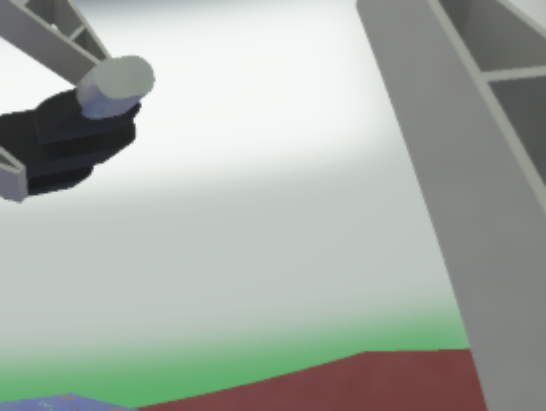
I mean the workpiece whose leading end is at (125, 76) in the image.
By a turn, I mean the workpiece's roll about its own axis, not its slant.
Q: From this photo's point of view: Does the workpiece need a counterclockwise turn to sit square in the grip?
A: Yes
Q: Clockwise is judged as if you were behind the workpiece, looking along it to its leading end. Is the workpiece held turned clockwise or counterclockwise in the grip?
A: Counterclockwise
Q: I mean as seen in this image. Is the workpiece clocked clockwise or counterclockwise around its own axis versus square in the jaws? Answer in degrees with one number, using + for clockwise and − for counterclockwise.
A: +31.9
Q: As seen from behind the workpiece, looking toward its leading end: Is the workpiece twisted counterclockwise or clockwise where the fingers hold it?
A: Counterclockwise
